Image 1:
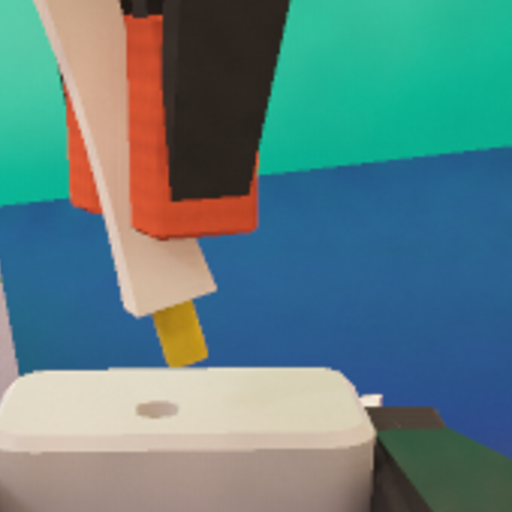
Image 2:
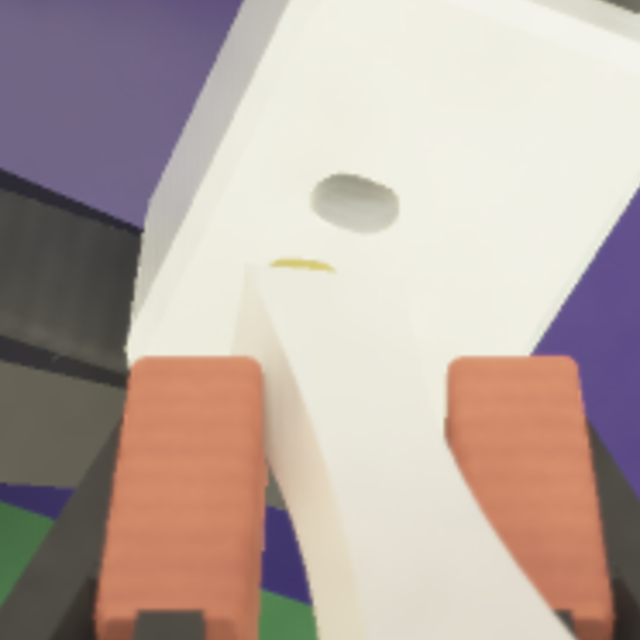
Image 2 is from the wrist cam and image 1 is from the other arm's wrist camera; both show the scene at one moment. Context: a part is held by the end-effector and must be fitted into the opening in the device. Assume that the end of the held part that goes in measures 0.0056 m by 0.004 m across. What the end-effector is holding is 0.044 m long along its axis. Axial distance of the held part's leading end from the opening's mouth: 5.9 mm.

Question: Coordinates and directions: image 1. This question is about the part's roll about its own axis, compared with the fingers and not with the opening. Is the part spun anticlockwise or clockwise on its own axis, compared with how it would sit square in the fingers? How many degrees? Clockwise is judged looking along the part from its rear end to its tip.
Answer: 11 degrees clockwise
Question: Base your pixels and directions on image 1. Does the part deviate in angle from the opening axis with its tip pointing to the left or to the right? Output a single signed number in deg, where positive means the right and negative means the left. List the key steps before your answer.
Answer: Tip at [187, 359]
30 mm back along its center line: [92, 50]
If it were straight, that would be at [184, 33]
The difference has a component of 93.8 px to the left
At about 10.99 px/mm, that's 93.8 / 10.99 = 8.5 mm
Its rear end leans asin(8.5 / 30) = 16° that way, so its tip points to the right
Answer: +16
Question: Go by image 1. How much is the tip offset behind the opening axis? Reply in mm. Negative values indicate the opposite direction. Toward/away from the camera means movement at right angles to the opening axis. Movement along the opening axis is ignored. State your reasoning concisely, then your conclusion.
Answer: Image 1: tip at [187, 359], opening at [157, 408]
Image 2: tip at [297, 287], opening at [355, 205]
Let g be the gap along the axis, d the offset away from image 1's camera, and s the offset to the right in image 1
s ≈ 3.2 mm
In image 1 it looks 4.8 mm out along the axis: 0.95 g + 0.3 d = 4.8
In image 2 it looks -3.6 mm across the axis (right is positive): 0.92 d - 0.4 s = -3.6
Solving: g = 5.8 mm, d = -2.5 mm
Answer: -2.5
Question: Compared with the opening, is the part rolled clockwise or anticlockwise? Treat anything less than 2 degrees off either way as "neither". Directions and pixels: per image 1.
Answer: Anticlockwise
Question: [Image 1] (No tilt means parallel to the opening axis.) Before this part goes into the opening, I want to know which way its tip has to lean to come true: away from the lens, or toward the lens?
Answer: Away from the lens
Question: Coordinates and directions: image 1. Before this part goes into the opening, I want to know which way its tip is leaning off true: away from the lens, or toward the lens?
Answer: Toward the lens
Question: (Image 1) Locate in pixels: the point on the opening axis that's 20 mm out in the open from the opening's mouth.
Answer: [153, 211]
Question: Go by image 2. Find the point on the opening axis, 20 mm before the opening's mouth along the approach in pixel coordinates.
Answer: [356, 421]
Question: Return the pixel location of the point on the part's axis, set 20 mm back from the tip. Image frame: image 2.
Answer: [357, 449]
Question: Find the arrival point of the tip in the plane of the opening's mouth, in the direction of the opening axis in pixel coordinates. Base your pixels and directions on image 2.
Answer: [299, 229]
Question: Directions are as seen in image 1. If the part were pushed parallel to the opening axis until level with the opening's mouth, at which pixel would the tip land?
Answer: [188, 415]
